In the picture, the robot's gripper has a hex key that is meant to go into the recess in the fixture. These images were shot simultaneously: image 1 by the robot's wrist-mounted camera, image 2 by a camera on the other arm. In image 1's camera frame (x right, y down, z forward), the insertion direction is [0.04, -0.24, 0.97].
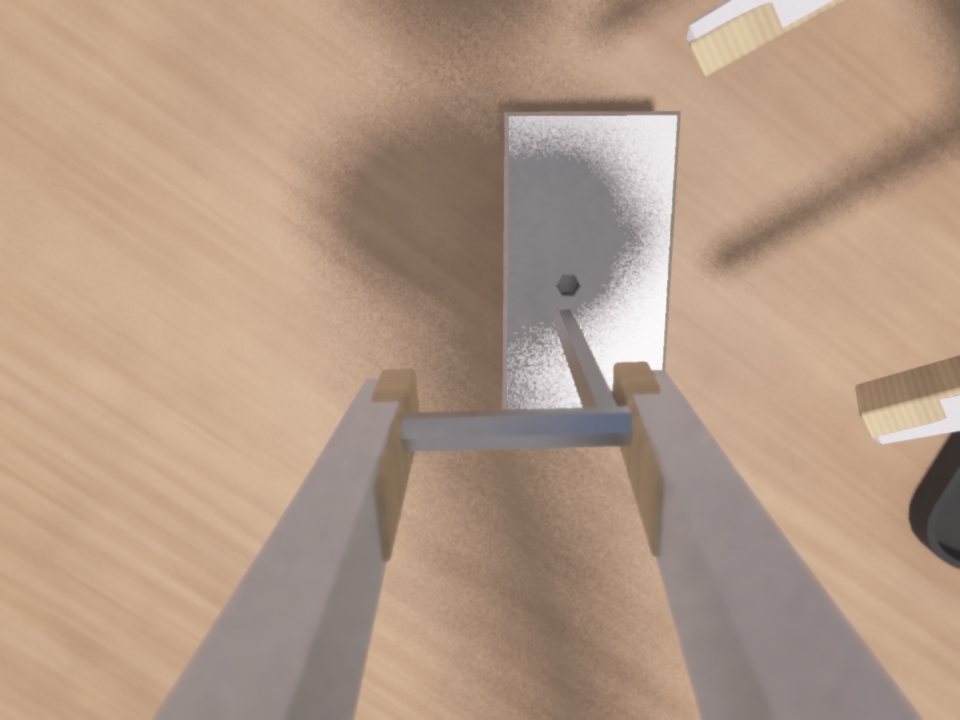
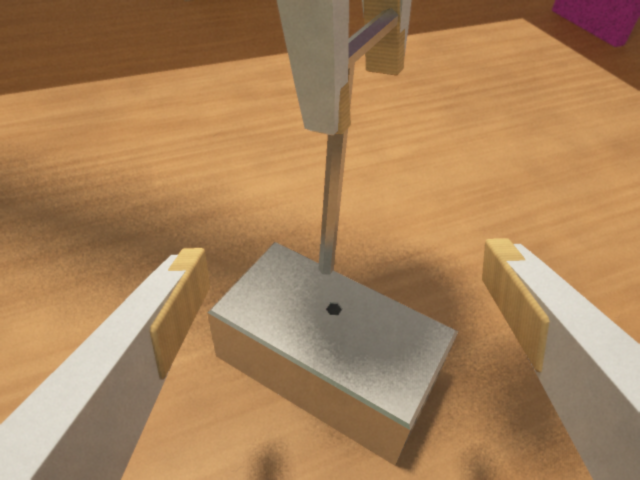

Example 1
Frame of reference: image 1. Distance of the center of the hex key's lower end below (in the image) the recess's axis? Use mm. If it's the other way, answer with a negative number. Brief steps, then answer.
Tip at (564, 319), recess at (568, 285)
Gap along the axis ≈ 17.1 mm
Pushed straight in, it lands at (559, 307)
Its miss has a component of 22.2 px down in the image
Scale that way ≈ 3.63 px/mm
Offset = 22.2 / 3.63 = 6.1 mm
Answer: +6.1

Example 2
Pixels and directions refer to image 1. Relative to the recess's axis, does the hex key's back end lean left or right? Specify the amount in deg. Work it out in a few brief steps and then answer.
Tip at (564, 319)
50 mm back along its center line: (584, 368)
If it were straight, that would be at (584, 368)
The difference has a component of 0.0 px right
At about 5.43 px/mm, that's 0.0 / 5.43 = 0.0 mm
Its back end leans asin(0.0 / 50) = 0° that way
Answer: 0°

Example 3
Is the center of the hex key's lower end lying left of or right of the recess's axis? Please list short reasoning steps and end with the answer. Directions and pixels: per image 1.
Tip at (564, 319), recess at (568, 285)
Gap along the axis ≈ 17.1 mm
Pushed straight in, it lands at (559, 307)
Its miss has a component of 8.6 px left
Scale that way ≈ 3.67 px/mm
Offset = 8.6 / 3.67 = 2.3 mm
Answer: Left
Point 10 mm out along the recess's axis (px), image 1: (572, 291)
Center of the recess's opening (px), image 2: (334, 308)
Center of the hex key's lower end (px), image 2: (326, 270)
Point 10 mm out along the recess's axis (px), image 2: (335, 293)
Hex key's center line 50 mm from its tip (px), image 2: (335, 162)
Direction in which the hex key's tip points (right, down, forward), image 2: [-0.05, 0.69, 0.72]
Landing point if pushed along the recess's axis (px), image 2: (323, 297)

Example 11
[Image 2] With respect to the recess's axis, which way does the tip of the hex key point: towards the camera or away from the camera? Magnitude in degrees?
0°
